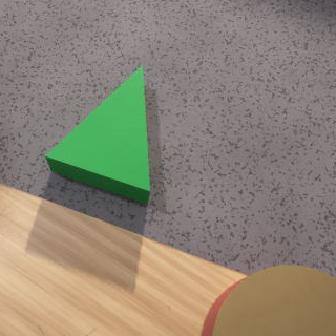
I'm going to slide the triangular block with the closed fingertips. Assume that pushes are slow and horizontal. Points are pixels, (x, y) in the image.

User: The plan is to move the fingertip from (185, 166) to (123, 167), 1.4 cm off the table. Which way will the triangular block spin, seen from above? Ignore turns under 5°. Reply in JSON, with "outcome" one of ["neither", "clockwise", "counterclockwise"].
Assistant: {"outcome": "clockwise"}

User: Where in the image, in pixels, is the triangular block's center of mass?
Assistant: (113, 141)

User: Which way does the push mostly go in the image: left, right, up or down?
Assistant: left
